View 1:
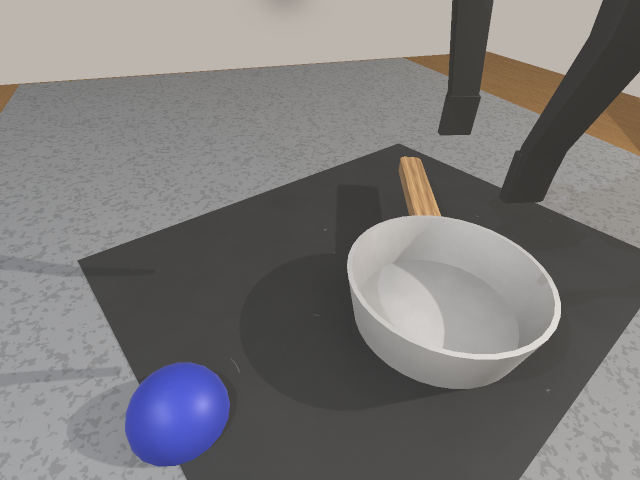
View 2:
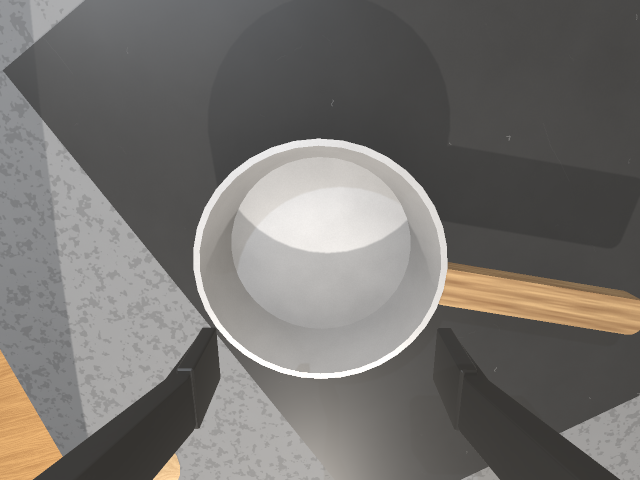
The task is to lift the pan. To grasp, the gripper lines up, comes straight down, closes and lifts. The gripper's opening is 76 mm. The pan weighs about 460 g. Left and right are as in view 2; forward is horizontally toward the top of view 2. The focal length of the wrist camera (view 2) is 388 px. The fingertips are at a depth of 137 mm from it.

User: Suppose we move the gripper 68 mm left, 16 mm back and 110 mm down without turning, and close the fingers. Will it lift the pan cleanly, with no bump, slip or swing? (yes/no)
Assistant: no

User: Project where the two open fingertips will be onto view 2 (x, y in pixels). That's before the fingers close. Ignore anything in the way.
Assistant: (160, 279) and (279, 279)

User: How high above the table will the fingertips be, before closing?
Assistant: 15 mm

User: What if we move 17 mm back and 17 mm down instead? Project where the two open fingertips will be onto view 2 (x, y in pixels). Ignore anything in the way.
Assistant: (232, 367) and (420, 367)

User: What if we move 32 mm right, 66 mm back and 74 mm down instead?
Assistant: (315, 382) and (447, 383)

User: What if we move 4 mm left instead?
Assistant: (208, 353) and (423, 354)

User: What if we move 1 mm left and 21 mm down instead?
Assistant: (230, 324) and (418, 324)
